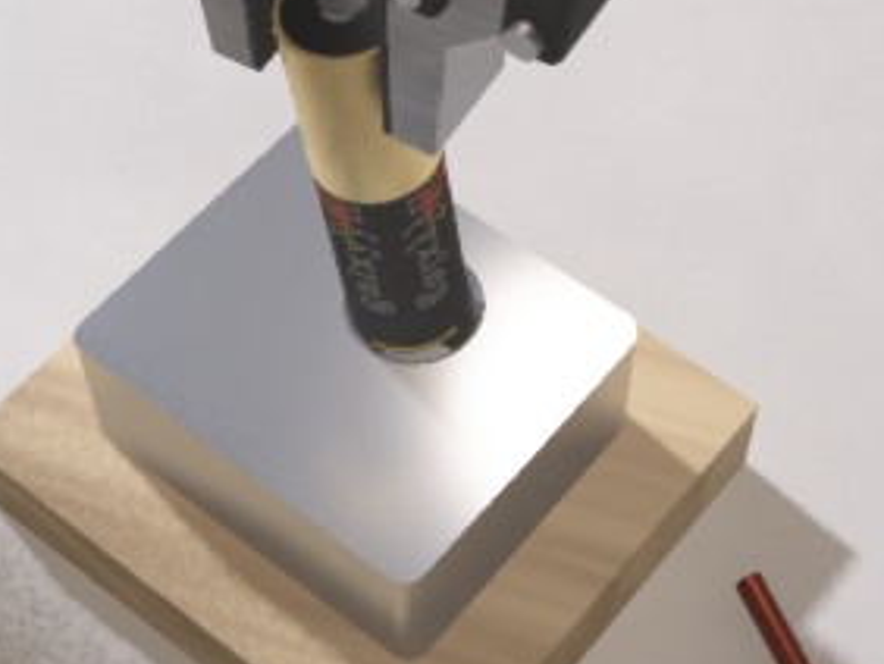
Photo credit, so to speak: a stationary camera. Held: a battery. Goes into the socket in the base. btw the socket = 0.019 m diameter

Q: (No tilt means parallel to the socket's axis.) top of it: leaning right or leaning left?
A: left
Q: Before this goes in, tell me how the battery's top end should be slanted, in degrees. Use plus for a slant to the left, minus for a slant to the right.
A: -6°
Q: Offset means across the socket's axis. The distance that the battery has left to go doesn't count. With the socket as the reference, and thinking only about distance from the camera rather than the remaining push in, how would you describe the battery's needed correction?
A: Further from the camera
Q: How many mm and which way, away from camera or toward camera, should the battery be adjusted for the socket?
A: 1 mm away from the camera.
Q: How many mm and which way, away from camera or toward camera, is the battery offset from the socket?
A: 1 mm toward the camera.
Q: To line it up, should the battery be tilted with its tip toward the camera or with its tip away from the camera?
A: Tilt it 2° with its tip away from the camera.
